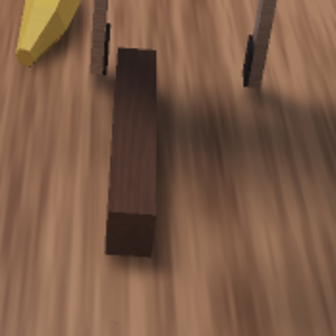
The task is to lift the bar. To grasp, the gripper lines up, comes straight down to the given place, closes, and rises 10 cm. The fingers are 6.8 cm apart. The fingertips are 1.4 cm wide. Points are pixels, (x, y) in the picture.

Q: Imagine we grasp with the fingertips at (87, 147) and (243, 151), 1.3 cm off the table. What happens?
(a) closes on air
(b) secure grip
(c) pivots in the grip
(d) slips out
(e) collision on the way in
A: b
